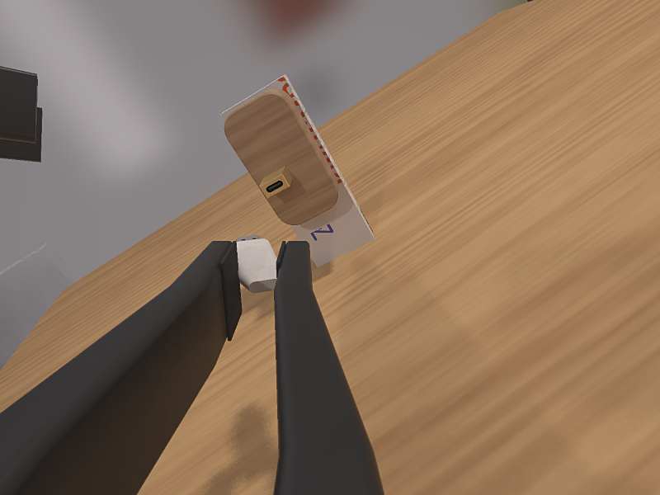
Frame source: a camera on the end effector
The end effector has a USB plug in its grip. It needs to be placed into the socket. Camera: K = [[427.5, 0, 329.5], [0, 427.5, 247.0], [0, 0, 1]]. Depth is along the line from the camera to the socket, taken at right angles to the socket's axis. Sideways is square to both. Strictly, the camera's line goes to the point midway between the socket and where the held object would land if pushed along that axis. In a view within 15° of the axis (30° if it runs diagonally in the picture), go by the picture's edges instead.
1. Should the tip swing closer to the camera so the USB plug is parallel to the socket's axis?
yes
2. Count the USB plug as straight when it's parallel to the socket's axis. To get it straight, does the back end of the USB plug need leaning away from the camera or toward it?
Away from the camera
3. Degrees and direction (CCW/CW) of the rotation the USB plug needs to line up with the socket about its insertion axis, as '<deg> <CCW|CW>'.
29 CCW
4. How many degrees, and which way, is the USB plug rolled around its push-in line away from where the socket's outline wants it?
29° clockwise.
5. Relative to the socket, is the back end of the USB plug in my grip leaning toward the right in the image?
Yes
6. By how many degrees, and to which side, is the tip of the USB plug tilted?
15° to the left
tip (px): [247, 239]
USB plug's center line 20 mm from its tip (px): [256, 262]
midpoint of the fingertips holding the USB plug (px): [261, 277]
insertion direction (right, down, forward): [0.00, -0.44, 0.90]
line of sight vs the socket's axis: 19 degrees
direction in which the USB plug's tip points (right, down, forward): [-0.30, -0.38, 0.88]
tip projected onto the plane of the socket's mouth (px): [269, 185]
